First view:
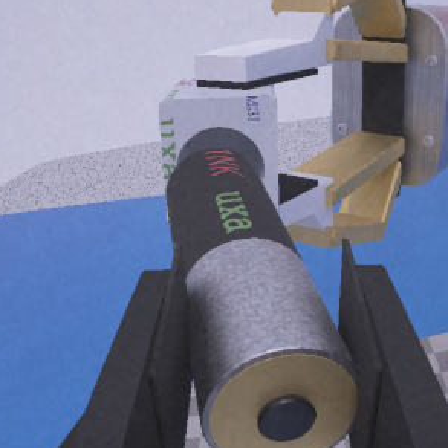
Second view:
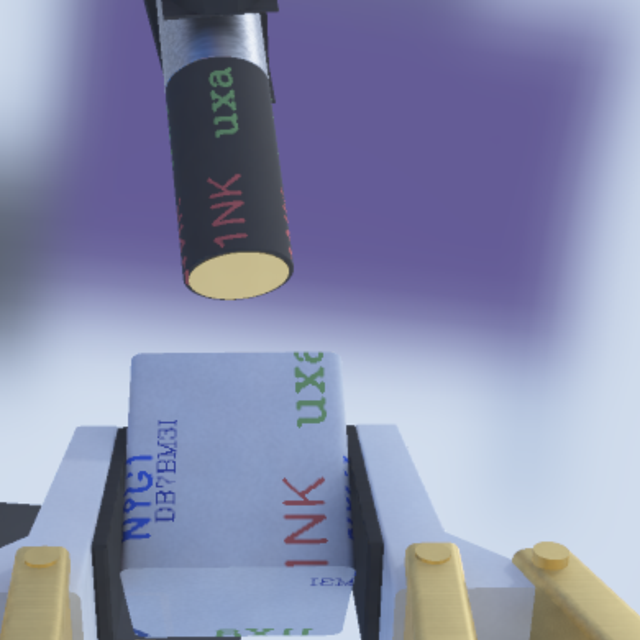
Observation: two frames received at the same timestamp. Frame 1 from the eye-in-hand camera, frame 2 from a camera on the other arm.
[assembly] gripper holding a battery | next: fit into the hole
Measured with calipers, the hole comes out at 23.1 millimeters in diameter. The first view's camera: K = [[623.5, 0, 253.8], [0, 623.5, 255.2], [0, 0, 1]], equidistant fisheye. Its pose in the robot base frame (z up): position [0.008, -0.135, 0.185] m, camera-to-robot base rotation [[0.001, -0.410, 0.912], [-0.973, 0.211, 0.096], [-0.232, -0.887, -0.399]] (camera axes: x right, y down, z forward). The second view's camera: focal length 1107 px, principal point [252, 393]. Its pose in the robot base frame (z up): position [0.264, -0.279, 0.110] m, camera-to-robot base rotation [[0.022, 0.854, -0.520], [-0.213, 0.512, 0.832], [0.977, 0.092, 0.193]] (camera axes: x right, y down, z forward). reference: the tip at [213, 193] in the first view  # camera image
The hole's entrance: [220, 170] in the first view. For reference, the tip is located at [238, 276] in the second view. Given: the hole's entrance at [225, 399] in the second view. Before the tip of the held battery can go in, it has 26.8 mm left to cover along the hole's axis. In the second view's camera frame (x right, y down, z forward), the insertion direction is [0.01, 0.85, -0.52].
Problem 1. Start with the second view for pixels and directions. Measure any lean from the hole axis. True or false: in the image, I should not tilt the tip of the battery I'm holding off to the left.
False

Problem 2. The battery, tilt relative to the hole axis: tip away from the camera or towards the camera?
away

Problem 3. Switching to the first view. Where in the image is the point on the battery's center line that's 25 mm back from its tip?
[230, 246]

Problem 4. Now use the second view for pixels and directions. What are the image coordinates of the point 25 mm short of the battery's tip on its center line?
[225, 163]

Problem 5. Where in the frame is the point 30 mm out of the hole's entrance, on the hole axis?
[225, 263]

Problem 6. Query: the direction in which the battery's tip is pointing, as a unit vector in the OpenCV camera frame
[0.11, 0.93, -0.35]

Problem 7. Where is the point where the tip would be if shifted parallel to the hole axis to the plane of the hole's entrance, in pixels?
[240, 398]

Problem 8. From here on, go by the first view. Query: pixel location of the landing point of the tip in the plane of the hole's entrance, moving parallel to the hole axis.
[220, 161]
